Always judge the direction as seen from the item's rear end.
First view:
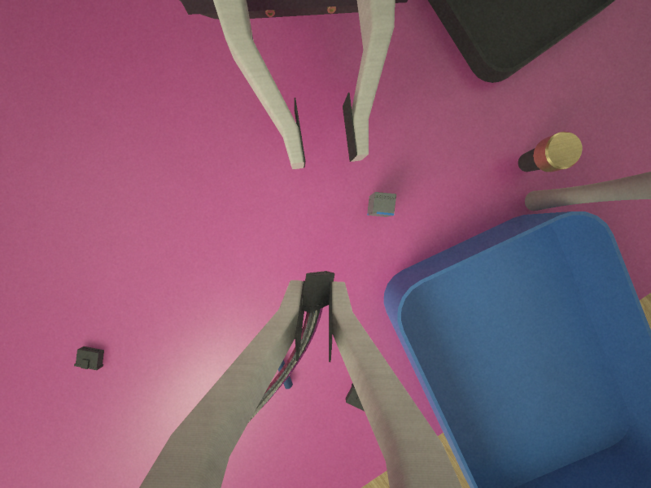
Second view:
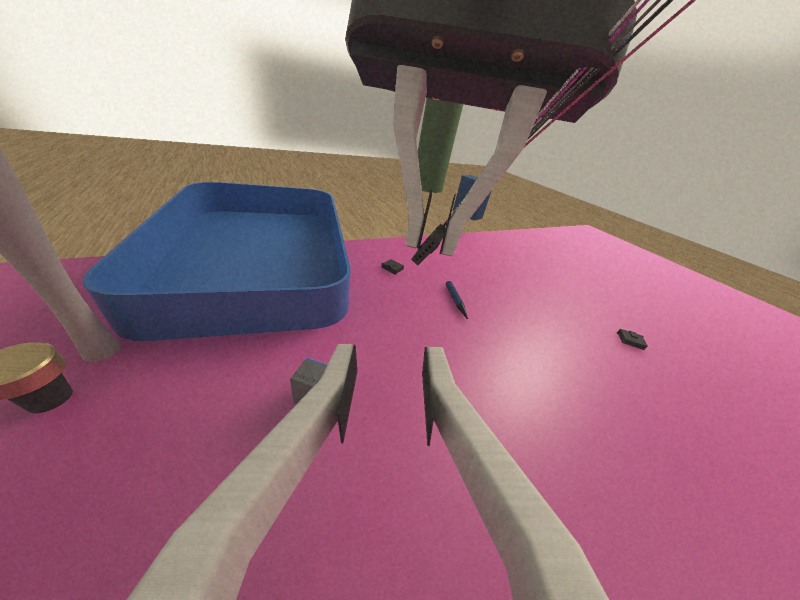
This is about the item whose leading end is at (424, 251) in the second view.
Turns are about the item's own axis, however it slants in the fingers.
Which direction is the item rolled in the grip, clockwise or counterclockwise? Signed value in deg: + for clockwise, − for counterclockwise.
-27.6
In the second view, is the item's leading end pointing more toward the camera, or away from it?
toward
